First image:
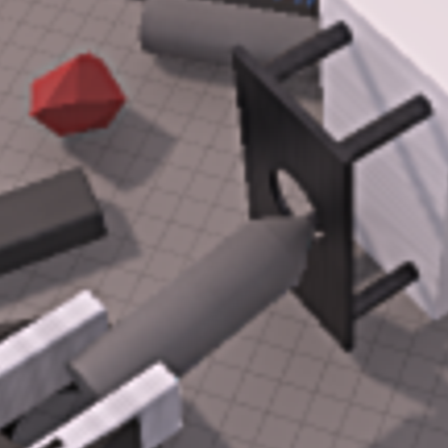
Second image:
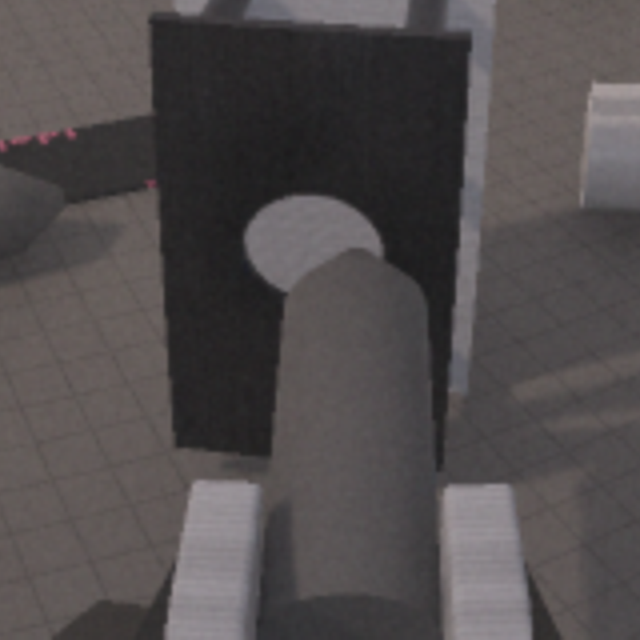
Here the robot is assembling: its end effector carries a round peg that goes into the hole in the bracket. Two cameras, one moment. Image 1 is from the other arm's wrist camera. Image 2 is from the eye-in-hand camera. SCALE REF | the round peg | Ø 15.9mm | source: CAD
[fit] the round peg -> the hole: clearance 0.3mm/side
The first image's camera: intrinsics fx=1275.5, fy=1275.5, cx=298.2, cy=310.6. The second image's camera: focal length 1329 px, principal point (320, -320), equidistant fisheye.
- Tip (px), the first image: (308, 224)
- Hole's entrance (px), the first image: (294, 207)
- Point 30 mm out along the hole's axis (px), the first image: (170, 282)
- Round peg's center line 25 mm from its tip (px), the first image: (213, 299)
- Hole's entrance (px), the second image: (312, 255)
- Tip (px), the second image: (356, 260)
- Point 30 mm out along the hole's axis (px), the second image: (271, 424)
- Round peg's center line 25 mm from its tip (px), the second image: (353, 409)
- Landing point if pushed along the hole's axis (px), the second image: (356, 258)
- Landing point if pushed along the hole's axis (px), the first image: (309, 223)
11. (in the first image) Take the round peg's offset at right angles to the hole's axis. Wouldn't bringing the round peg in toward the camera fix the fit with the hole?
No
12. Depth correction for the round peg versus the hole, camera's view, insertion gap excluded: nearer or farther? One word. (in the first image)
farther
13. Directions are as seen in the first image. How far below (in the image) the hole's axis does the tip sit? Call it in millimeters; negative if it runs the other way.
4
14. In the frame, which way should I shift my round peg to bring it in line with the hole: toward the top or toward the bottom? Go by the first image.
top
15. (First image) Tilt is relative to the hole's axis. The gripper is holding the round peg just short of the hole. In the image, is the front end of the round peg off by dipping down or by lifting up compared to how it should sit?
up
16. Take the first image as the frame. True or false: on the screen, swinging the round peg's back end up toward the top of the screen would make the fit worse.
False
